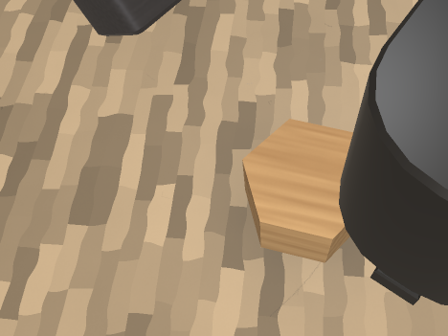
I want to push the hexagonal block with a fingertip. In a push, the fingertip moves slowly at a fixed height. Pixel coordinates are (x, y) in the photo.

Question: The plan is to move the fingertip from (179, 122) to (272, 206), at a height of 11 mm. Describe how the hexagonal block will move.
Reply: It slides, and turns counterclockwise by about 20° (seen from above).
